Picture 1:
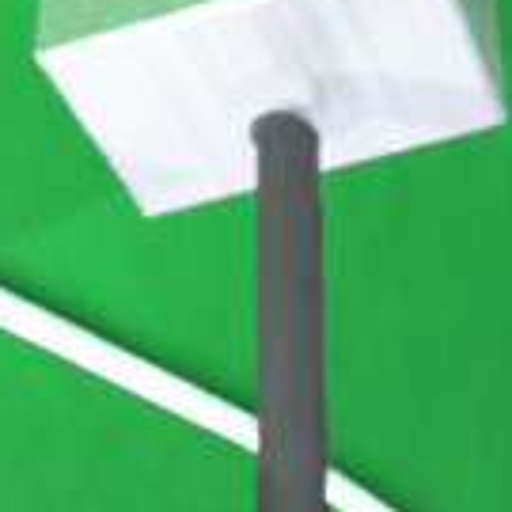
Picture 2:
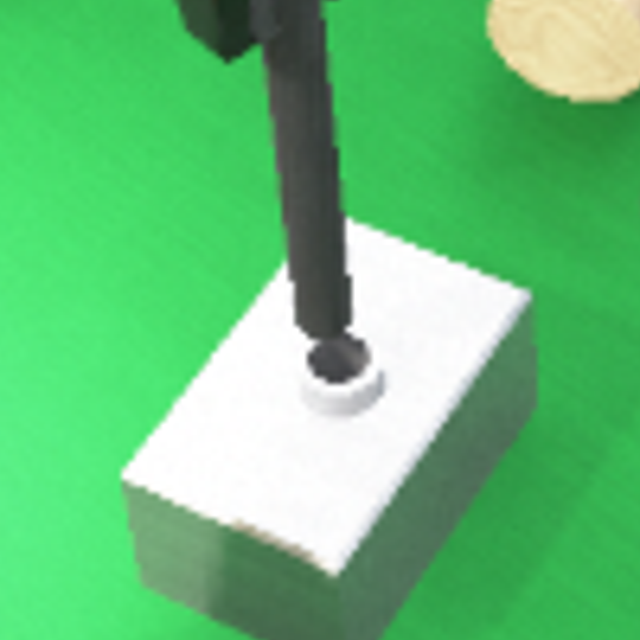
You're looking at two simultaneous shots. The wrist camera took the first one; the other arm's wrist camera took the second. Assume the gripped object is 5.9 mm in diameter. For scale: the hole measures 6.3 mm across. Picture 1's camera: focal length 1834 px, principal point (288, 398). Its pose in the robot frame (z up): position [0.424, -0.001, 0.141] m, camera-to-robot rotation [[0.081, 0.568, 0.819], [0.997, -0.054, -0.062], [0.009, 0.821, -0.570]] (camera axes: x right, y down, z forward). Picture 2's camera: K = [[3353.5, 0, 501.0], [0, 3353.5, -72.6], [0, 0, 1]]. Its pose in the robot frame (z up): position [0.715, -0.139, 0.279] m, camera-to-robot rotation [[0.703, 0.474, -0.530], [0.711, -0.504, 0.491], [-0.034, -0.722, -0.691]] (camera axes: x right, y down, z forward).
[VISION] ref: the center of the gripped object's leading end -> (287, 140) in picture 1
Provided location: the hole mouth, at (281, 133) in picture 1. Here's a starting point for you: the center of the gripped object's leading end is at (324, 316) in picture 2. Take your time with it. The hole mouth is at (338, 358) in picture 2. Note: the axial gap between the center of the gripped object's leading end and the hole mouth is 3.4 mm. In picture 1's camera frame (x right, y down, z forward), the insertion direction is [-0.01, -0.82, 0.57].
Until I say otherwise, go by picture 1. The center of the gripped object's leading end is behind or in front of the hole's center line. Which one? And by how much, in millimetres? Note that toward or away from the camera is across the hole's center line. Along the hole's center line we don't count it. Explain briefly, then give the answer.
Picture 1: tip at (287, 140), hole at (281, 133)
Picture 2: tip at (324, 316), hole at (338, 358)
Let g be the gap along the axis, d the offset away from picture 1's camera, and s the offset to the right in picture 1
s ≈ 0.6 mm
In picture 1 it looks 0.6 mm out along the axis: 0.73 g + 0.68 d = 0.6
In picture 2 it looks 4.1 mm out along the axis: 0.63 g - 0.65 d + 0.43 s = 4.1
Solving: g = 3.3 mm, d = -2.7 mm
Answer: 2.7 mm in front
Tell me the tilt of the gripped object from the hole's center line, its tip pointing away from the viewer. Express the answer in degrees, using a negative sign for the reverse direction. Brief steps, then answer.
If it were straight, the gripped object would be seen about 47° from end-on
It's seen about 47° from end-on
Its tail end leans 47 - 47 = 0°
Answer: 0
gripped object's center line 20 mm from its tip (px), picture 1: (289, 313)
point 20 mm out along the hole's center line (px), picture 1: (282, 302)
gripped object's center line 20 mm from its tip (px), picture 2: (309, 179)
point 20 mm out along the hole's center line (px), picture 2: (324, 222)
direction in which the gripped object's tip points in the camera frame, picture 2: [0.03, 0.72, 0.69]
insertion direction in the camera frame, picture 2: [0.03, 0.72, 0.69]
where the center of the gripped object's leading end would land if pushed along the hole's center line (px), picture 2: (326, 338)
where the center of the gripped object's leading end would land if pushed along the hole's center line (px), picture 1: (287, 113)
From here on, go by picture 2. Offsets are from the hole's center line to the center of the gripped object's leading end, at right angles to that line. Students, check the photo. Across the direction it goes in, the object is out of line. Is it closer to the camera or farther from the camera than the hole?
Farther
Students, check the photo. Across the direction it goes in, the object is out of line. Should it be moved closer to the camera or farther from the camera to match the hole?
Closer
